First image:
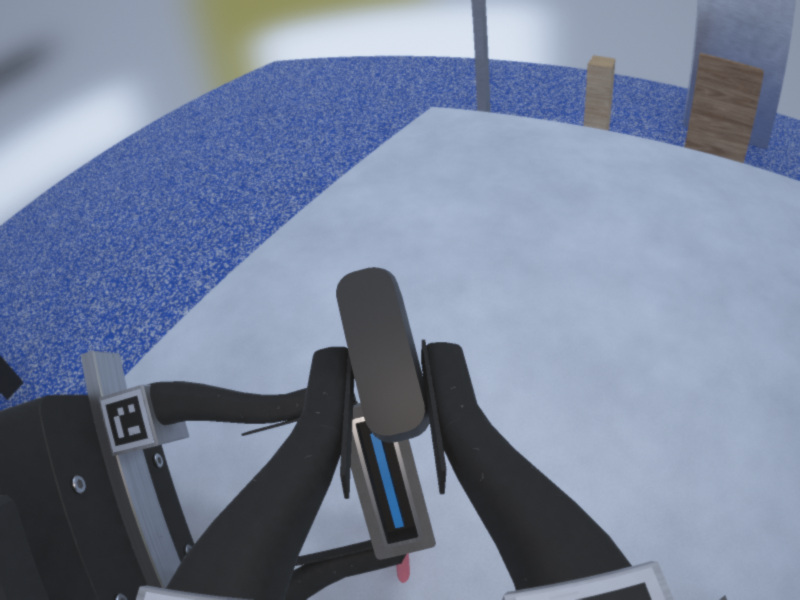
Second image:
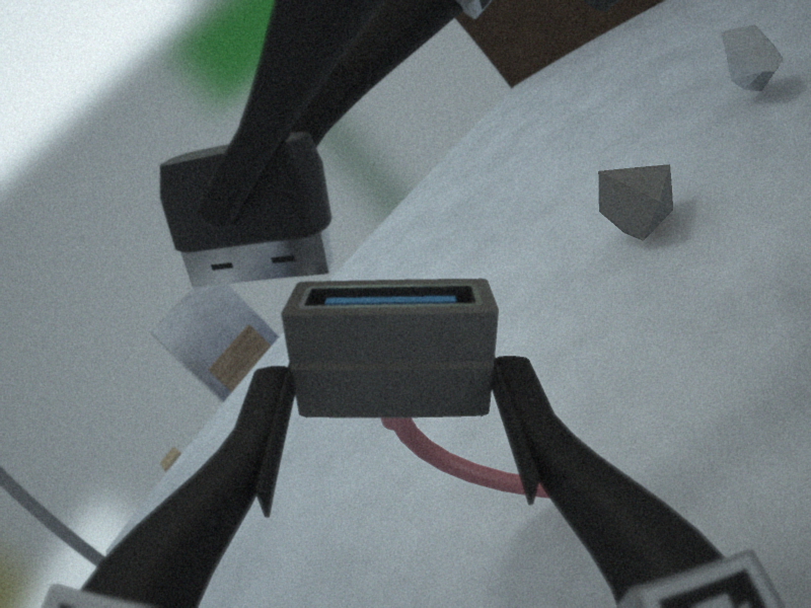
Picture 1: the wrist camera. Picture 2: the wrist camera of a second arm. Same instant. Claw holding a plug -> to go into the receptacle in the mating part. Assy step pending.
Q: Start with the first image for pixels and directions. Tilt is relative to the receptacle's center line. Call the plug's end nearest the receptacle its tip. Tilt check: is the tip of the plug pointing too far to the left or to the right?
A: right
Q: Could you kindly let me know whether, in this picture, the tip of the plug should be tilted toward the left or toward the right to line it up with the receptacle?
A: The tip should be tilted toward the left.
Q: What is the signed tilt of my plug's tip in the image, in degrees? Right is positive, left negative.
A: 6°
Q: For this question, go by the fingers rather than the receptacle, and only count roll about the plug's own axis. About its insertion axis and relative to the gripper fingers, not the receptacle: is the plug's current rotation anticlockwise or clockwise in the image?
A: anticlockwise
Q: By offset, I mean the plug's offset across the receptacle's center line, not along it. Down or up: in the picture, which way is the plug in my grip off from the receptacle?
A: up
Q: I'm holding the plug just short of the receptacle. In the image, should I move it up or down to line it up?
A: down
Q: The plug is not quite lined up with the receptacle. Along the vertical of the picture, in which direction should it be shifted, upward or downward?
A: Downward
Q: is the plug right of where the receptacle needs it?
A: yes
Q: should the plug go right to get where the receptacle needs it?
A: no
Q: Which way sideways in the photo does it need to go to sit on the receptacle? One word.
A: left
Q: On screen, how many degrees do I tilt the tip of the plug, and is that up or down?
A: 3°, up
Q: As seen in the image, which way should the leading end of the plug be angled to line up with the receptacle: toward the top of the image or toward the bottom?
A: top
